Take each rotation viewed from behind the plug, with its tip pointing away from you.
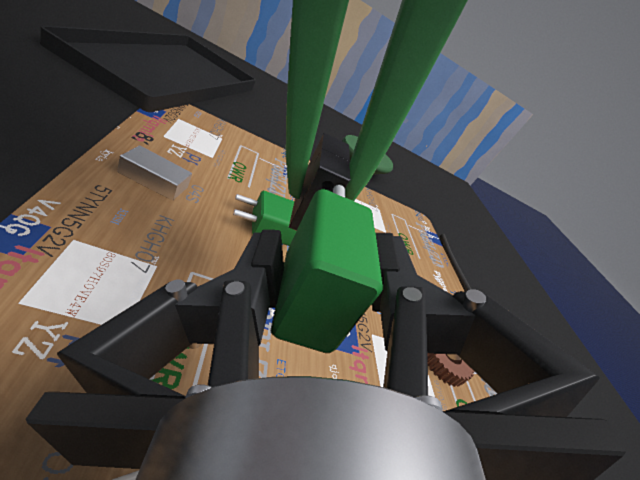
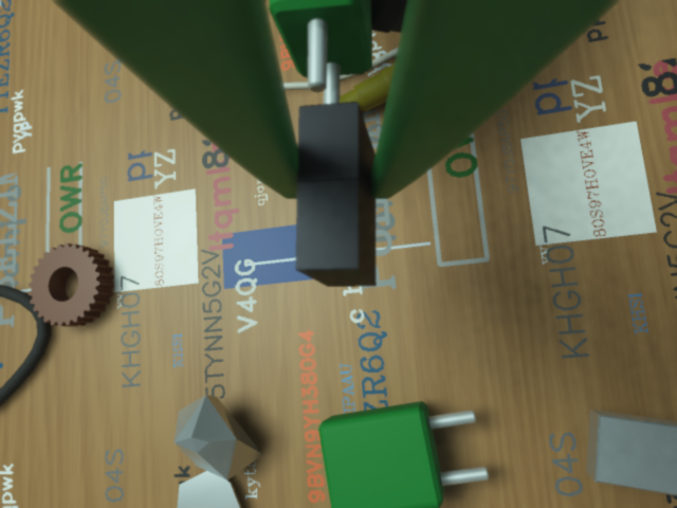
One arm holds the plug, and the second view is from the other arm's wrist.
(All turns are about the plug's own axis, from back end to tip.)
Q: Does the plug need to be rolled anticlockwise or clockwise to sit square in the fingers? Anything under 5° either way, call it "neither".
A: Anticlockwise
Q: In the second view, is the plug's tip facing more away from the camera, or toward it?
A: Toward
